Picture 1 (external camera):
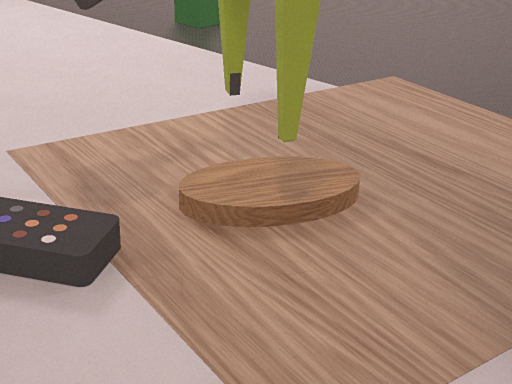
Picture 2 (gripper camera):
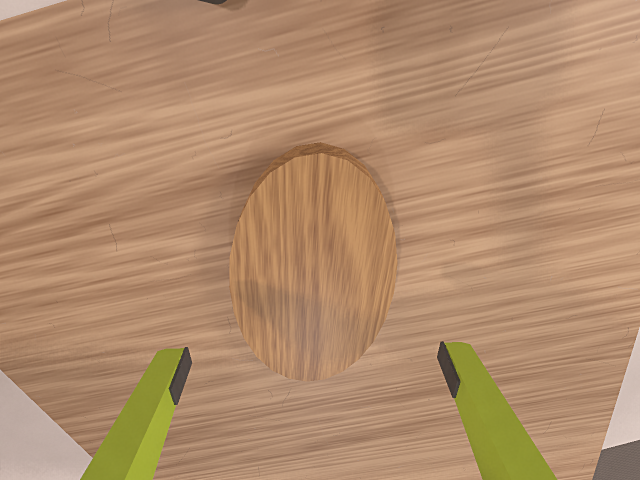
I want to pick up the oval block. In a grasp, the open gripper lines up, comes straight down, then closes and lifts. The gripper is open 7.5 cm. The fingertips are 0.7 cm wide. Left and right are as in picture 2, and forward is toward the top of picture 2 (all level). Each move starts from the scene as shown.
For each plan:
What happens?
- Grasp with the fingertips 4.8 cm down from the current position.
It's held firmly, and lifts cleanly.
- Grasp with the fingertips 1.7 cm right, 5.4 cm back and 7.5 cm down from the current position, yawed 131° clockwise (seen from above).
A finger hits the table on the way in.
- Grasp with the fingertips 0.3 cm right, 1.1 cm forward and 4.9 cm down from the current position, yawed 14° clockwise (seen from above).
It's held firmly, and lifts cleanly.
